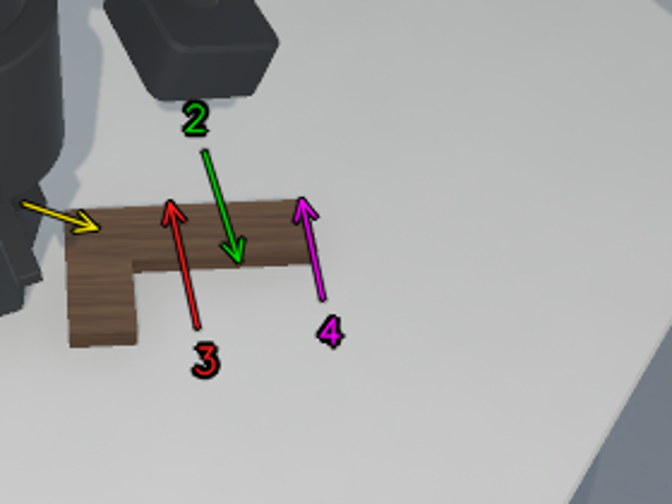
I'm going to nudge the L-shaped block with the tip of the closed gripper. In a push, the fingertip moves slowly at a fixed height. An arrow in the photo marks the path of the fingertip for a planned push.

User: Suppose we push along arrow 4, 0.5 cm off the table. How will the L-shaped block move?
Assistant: It slides, and turns counterclockwise by about 25° (seen from above).
